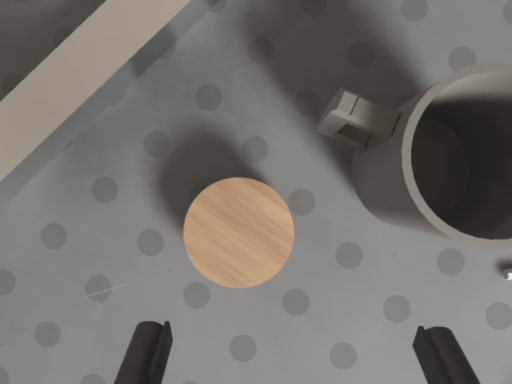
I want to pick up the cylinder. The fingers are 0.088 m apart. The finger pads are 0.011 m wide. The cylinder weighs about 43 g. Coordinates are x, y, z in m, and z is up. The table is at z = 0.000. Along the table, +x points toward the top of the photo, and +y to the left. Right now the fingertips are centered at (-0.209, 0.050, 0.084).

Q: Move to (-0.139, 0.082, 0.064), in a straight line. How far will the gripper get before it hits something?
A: All the way

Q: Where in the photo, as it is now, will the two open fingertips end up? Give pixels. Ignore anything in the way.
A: (110, 147) and (316, 148)

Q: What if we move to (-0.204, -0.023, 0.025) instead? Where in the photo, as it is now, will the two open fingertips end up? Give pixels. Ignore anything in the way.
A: (339, 278) and (508, 281)

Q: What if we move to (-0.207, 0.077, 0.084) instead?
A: (100, 324) and (340, 329)
